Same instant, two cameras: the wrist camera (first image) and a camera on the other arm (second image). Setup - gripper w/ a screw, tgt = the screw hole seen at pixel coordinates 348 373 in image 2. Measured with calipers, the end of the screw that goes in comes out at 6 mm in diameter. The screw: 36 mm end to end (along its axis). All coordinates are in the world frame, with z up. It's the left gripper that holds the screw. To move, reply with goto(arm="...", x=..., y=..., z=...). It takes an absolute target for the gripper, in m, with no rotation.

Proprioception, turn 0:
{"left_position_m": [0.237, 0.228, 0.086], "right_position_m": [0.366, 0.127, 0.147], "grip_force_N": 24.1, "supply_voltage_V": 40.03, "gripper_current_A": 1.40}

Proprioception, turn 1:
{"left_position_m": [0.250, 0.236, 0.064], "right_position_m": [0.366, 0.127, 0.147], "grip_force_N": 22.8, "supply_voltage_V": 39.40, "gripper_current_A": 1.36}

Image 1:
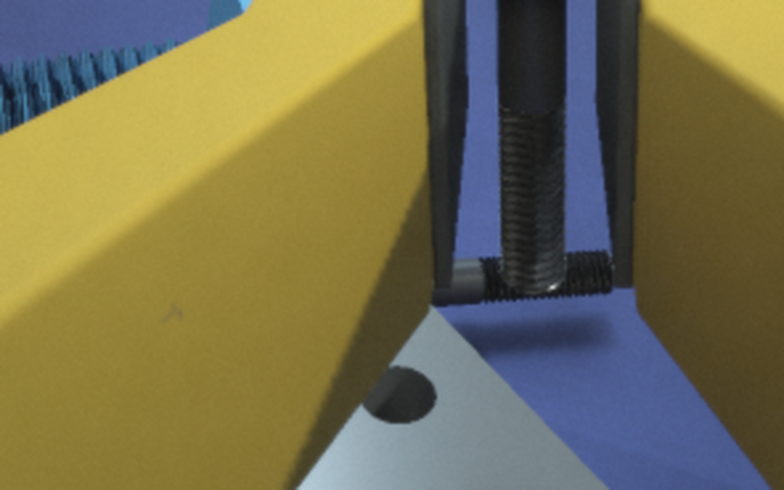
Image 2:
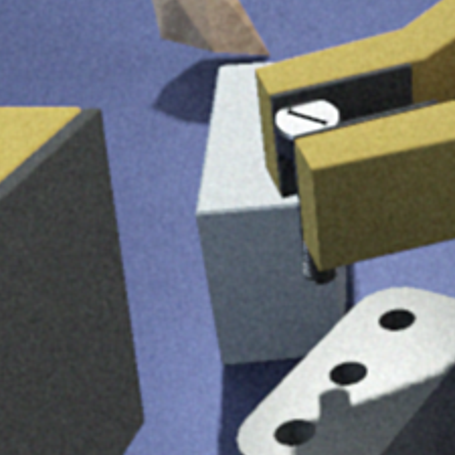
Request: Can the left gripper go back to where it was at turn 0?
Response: goto(arm="left", x=0.237, y=0.228, z=0.086)

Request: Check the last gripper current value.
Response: 1.36 A
